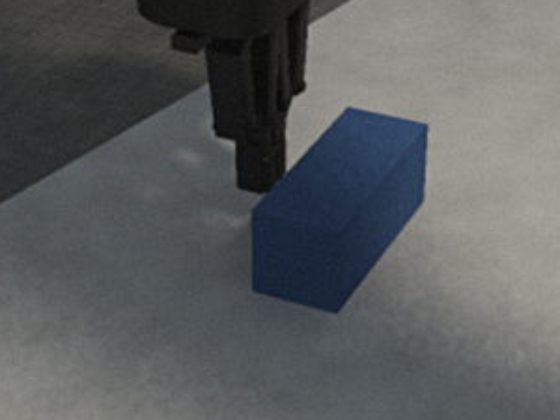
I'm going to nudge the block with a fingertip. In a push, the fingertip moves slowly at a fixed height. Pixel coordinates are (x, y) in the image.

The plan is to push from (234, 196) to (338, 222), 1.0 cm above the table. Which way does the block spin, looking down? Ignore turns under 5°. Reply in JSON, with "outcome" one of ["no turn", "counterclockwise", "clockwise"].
{"outcome": "no turn"}
